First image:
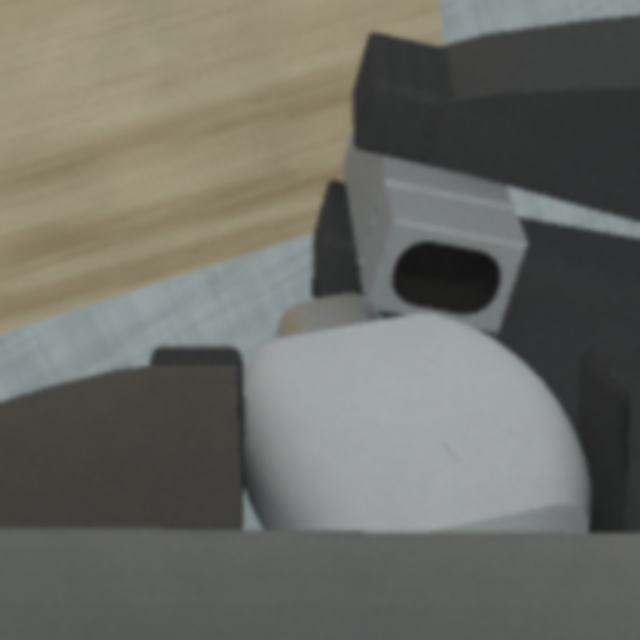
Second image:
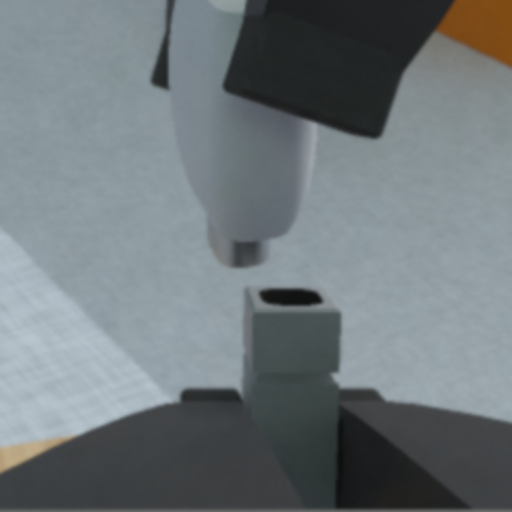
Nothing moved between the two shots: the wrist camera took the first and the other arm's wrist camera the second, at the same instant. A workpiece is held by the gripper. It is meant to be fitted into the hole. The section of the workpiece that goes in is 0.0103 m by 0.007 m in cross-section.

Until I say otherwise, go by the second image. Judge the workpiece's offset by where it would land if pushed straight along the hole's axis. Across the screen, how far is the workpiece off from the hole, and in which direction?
6.7 mm to the left
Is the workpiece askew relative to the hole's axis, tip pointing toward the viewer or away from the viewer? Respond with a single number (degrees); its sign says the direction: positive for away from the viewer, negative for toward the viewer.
19
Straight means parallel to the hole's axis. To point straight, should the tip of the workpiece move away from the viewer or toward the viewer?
toward
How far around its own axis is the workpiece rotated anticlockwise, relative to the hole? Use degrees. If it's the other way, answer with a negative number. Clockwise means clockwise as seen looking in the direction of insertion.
12
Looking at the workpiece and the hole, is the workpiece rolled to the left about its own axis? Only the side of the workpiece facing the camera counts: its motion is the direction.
No
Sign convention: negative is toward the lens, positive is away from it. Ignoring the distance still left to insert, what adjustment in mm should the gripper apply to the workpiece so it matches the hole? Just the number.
-10.7
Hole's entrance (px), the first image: [446, 278]
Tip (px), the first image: [324, 325]
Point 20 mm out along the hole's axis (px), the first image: [473, 386]
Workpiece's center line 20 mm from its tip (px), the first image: [404, 453]
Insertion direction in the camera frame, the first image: [0.00, -0.44, 0.90]
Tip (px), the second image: [238, 249]
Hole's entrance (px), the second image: [290, 296]
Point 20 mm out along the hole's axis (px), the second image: [294, 130]
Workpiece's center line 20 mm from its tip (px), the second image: [238, 104]
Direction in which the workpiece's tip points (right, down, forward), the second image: [0.04, 0.86, 0.51]
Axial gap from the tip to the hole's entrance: 3.8 mm
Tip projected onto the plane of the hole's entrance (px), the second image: [237, 278]
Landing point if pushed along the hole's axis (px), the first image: [321, 306]
